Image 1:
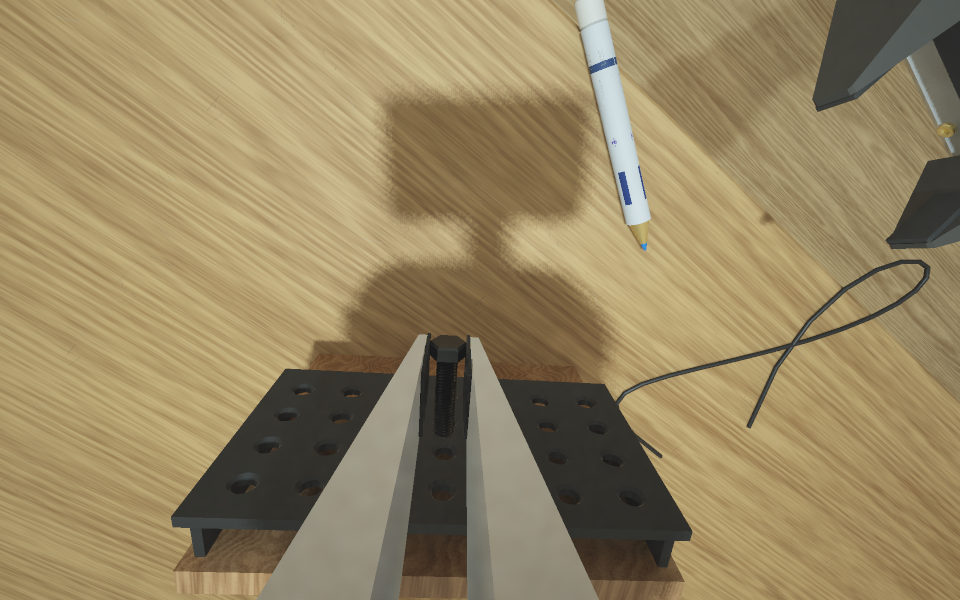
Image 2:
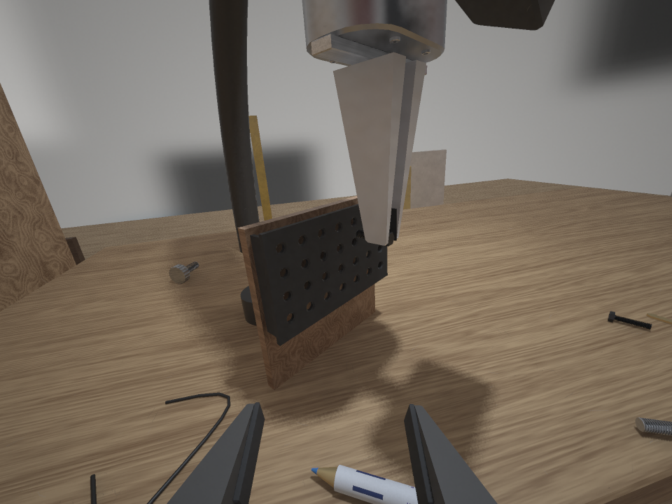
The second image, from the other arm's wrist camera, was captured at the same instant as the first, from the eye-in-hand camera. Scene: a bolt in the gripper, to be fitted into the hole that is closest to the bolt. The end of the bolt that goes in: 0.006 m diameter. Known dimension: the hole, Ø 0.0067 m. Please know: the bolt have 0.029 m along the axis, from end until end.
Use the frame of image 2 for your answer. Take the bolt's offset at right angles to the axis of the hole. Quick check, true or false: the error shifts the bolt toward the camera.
False

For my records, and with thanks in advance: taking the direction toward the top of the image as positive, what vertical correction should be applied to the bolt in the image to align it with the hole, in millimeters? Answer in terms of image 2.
+2.0 mm

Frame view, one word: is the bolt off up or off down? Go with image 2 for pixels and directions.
down

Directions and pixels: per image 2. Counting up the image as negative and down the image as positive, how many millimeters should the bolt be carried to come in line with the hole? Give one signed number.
-2.0 mm
